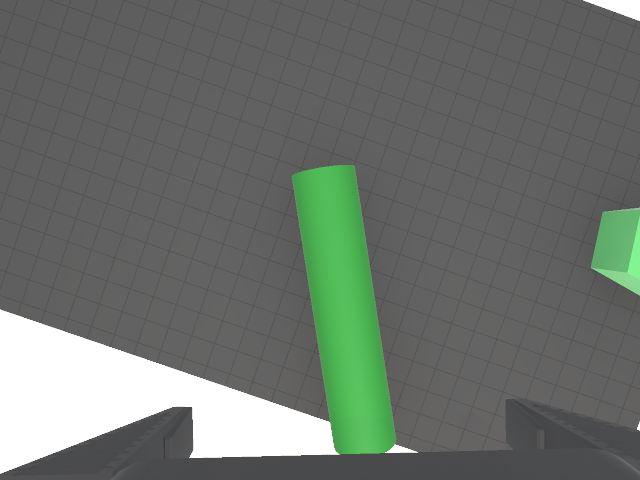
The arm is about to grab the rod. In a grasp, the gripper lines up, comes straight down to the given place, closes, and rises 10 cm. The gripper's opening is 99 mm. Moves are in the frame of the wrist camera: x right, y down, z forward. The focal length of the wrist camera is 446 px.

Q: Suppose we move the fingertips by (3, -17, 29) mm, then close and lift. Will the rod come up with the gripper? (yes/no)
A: no

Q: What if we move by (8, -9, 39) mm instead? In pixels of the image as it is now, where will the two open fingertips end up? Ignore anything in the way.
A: (239, 364) and (484, 358)

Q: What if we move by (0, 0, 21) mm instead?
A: (209, 403) and (481, 397)
